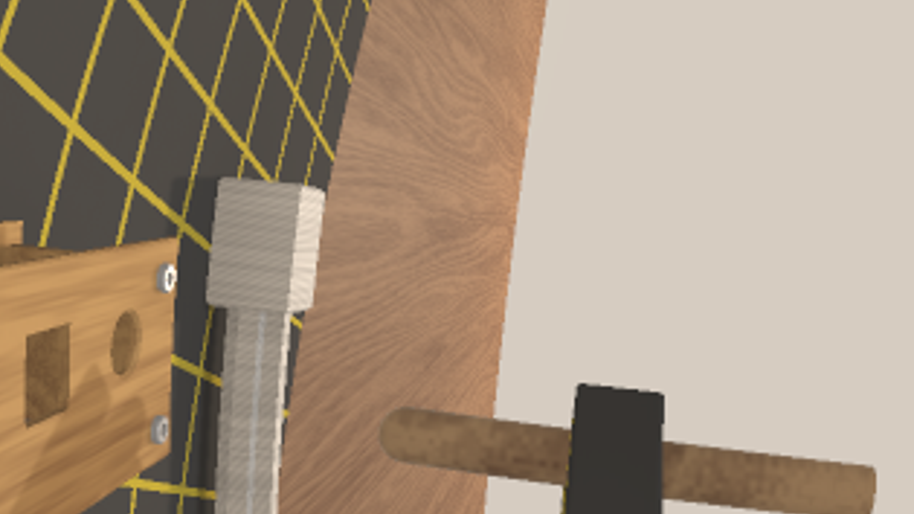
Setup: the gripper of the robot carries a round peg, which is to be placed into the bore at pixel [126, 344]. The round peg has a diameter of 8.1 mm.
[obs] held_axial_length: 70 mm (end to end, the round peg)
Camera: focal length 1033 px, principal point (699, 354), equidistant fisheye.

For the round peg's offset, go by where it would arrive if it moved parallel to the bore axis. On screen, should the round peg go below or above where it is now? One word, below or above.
above

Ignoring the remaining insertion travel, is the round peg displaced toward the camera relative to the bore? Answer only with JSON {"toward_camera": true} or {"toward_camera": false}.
{"toward_camera": false}

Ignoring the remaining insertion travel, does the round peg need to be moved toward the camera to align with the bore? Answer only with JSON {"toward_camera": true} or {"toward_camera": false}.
{"toward_camera": true}

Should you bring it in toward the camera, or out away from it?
In toward the camera

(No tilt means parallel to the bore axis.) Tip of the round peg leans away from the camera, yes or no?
Yes
